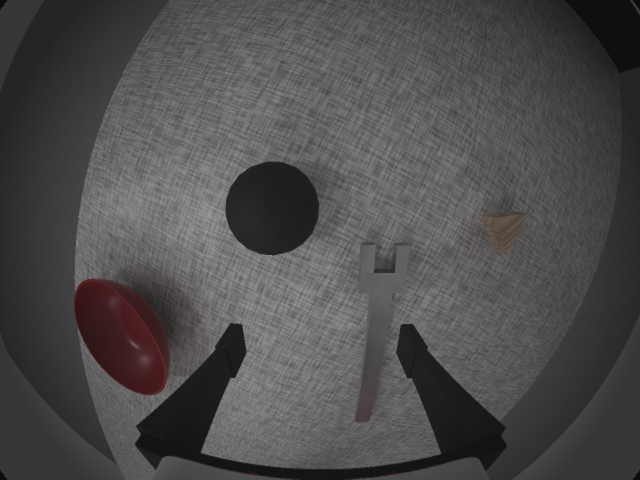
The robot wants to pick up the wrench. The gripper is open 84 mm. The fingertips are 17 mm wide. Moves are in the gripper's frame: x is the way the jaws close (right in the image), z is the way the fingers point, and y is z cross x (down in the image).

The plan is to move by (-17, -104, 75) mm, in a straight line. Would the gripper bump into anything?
Yes

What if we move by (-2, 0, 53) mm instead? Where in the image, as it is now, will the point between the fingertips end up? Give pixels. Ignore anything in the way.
(318, 301)

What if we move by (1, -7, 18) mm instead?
(322, 315)
